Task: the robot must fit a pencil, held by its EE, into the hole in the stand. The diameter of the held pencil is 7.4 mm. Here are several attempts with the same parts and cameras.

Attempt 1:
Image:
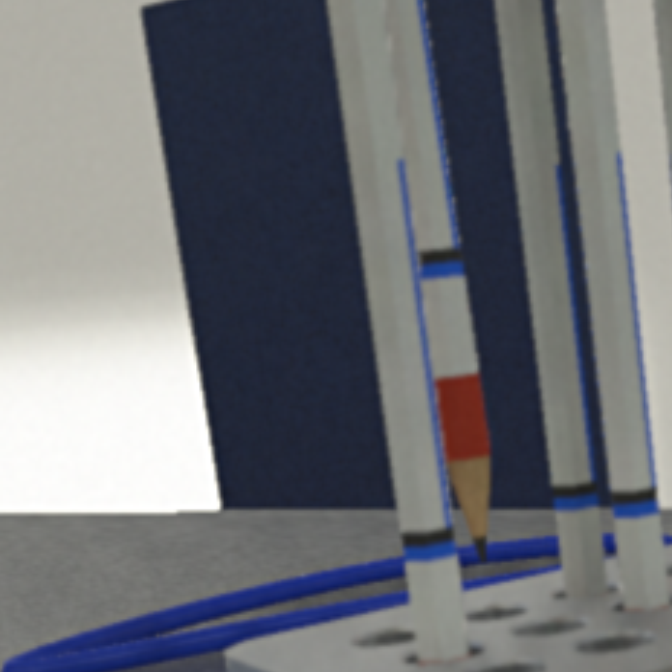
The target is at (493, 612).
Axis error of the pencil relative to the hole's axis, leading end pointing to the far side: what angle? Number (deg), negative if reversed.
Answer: -0.7
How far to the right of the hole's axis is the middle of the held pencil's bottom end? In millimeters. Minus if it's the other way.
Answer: 0
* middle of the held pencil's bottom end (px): (483, 561)

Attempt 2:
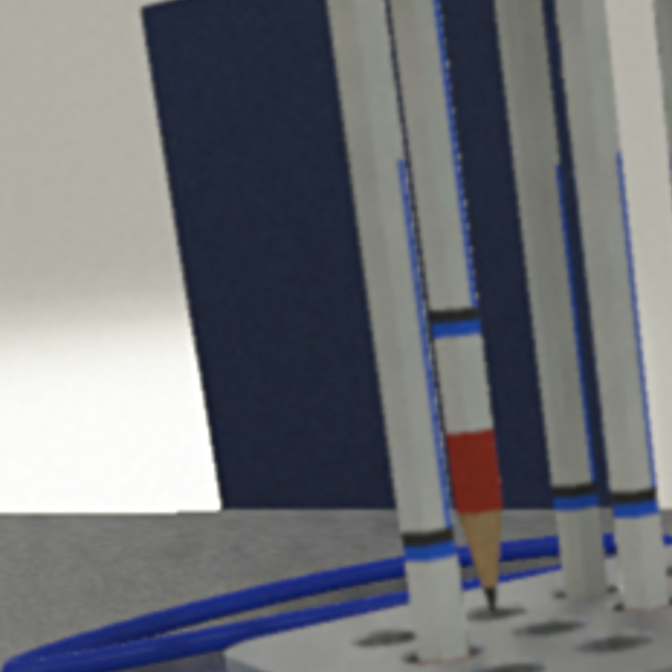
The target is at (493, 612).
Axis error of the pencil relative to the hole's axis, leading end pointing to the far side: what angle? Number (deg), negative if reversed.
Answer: 0.0
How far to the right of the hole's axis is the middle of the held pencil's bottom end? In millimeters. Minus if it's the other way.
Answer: 0
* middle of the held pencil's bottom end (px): (492, 611)

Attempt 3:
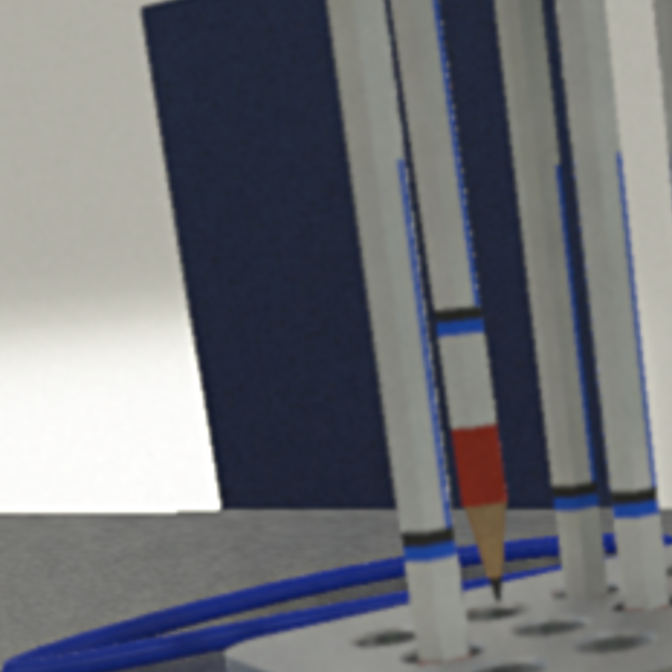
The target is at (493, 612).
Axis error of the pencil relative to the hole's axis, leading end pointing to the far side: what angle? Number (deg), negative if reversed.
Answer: -0.3
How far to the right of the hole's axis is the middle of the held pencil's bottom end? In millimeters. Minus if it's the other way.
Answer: 1
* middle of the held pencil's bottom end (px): (498, 600)

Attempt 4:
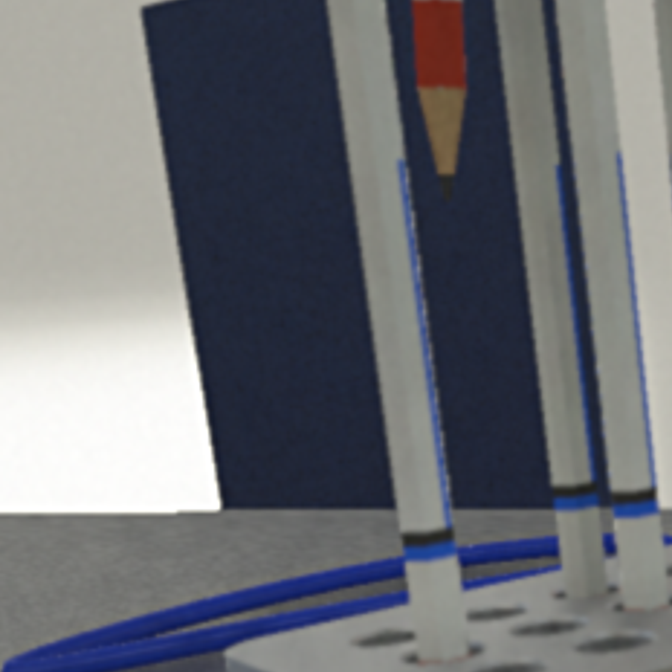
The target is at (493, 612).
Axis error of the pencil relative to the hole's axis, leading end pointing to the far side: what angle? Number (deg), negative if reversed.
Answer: 2.3
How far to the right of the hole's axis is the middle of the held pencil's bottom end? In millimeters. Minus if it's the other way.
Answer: 1
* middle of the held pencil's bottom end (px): (447, 200)

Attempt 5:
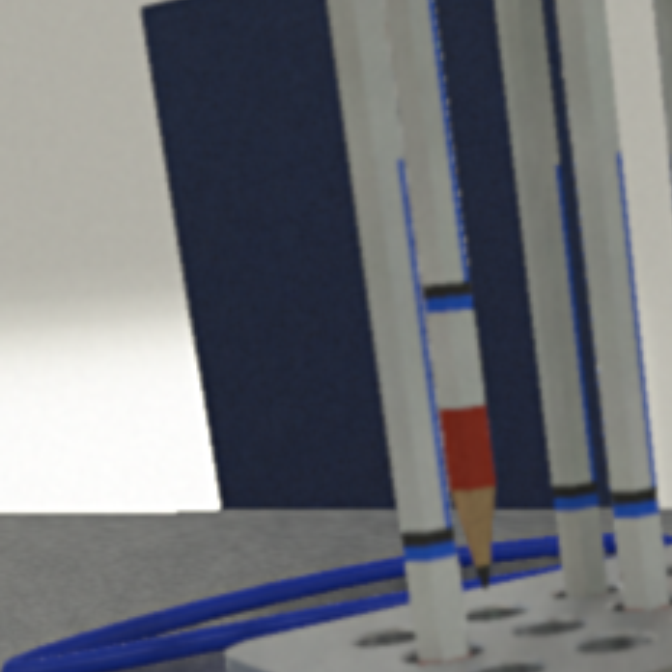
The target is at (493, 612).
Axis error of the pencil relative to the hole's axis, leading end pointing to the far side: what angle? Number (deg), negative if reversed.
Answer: 0.2
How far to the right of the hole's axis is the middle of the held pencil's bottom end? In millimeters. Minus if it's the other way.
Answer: -1
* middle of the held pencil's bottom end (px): (485, 589)

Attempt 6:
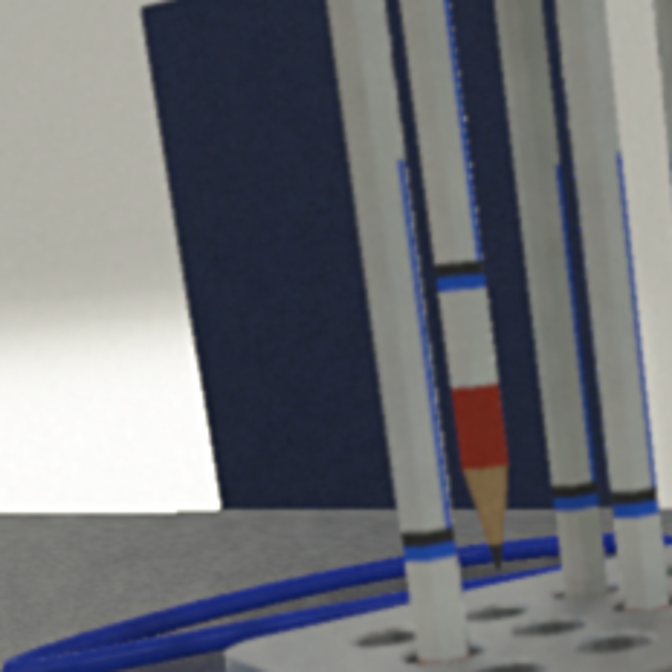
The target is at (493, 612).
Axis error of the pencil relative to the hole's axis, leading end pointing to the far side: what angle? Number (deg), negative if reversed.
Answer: -0.9
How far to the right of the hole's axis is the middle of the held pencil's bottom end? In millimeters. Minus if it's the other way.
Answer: 2
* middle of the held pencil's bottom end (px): (498, 568)

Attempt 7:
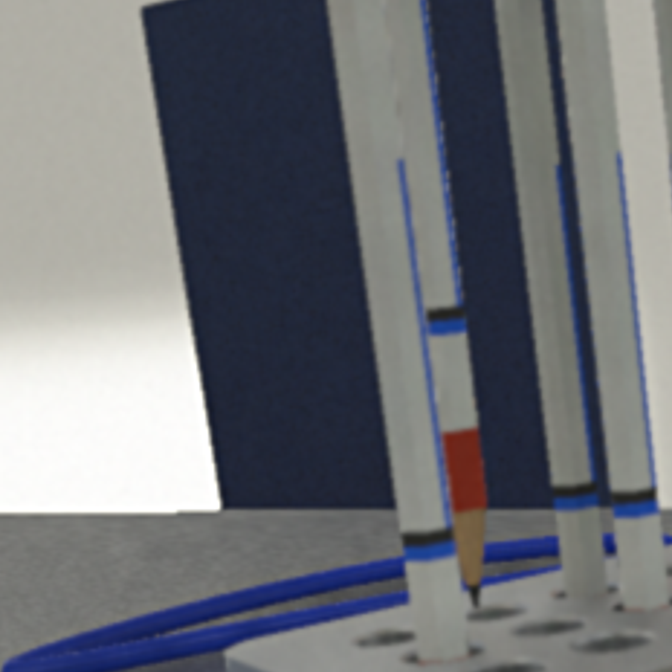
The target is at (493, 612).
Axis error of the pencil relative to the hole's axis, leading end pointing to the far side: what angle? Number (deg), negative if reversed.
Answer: 2.1
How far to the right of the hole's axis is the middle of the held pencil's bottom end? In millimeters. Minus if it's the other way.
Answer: -2
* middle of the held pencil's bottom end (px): (476, 608)

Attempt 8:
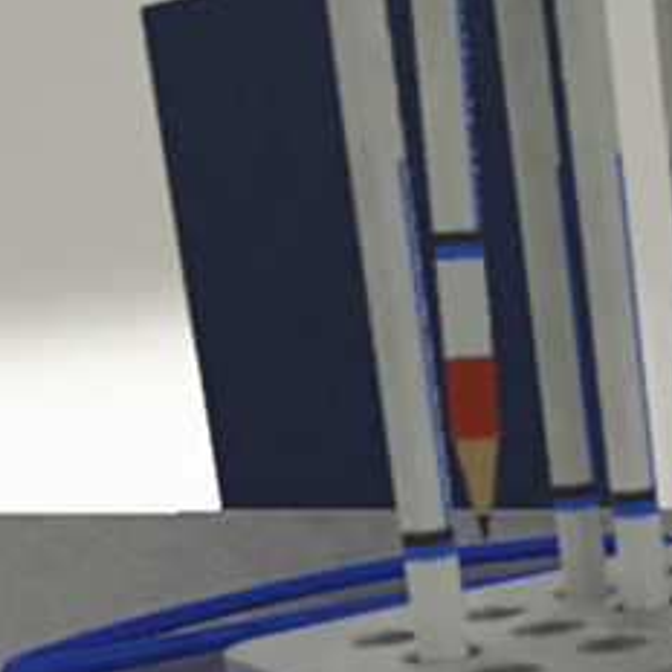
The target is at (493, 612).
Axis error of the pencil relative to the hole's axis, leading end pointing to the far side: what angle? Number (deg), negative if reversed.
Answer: 1.9
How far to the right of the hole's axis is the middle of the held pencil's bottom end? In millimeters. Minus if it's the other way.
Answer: 0
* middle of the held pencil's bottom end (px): (485, 539)
